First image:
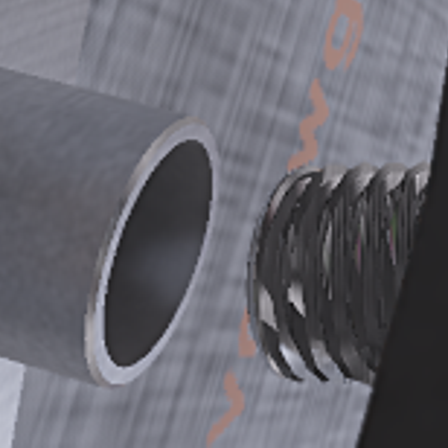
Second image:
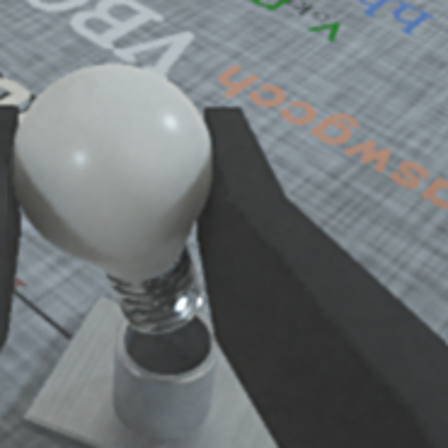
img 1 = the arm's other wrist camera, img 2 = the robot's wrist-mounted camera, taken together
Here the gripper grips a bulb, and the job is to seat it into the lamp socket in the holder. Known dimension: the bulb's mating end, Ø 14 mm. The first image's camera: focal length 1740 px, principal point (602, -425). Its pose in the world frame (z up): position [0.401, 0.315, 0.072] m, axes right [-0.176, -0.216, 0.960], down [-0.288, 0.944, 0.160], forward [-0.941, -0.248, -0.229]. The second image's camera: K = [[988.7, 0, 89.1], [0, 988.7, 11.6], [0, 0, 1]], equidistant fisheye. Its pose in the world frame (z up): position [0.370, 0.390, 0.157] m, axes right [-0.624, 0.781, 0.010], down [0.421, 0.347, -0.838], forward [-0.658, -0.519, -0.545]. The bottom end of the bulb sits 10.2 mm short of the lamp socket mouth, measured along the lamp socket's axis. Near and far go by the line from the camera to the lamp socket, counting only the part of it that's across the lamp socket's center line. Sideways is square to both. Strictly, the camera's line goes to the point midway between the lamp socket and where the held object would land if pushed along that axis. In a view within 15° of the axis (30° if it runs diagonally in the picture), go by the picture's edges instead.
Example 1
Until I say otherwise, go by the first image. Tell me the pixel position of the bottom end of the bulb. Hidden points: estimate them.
(295, 270)
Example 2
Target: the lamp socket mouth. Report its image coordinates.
(160, 251)
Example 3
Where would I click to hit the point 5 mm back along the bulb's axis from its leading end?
(361, 271)
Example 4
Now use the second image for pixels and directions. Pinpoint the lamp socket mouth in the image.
(168, 340)
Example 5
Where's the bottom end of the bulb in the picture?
(162, 302)
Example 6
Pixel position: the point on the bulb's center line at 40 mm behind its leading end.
(95, 117)
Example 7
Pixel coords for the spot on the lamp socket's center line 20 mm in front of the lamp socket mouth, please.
(176, 261)
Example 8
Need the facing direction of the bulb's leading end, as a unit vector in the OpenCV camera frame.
[0.28, 0.82, 0.51]
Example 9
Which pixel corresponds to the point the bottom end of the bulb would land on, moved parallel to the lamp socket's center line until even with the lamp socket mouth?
(158, 340)
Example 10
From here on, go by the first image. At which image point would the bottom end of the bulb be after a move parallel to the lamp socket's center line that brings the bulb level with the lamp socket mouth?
(159, 233)
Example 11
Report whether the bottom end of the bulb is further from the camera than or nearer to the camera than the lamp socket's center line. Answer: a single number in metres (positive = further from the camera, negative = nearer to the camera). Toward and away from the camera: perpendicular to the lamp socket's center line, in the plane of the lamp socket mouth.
-0.001
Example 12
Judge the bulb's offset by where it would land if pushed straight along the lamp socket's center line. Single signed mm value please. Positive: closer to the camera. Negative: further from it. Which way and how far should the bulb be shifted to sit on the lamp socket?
-1
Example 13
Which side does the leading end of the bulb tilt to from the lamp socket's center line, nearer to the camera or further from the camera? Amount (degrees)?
further, 12°
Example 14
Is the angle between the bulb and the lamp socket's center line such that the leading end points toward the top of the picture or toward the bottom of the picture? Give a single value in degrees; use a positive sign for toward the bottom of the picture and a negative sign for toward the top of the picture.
12
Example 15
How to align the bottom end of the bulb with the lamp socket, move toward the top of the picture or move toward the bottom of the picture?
down
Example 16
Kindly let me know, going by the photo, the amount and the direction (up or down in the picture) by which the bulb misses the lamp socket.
Up, 1 mm
